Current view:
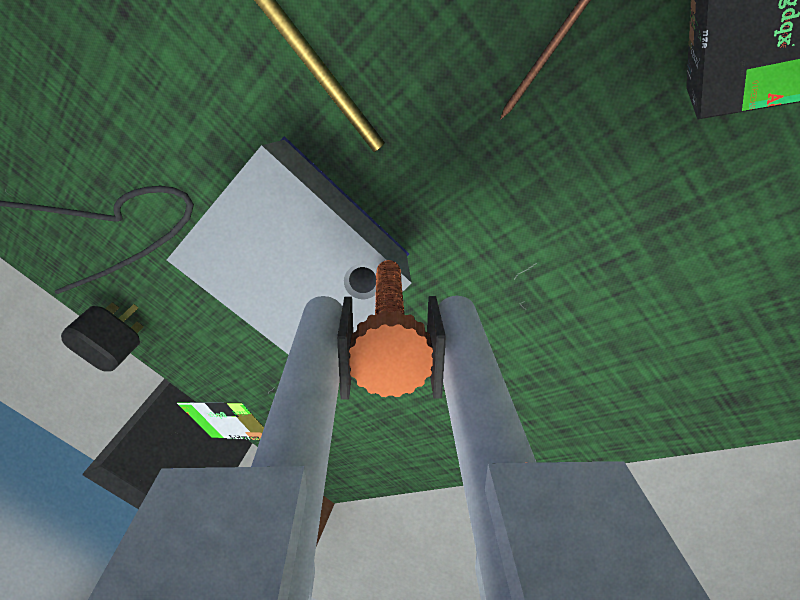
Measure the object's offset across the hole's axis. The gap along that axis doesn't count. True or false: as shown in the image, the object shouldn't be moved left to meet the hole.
False
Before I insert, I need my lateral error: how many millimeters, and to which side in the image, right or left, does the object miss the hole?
10 mm, right
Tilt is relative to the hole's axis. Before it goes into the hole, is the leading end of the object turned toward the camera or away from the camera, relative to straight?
toward
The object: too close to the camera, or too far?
Too close
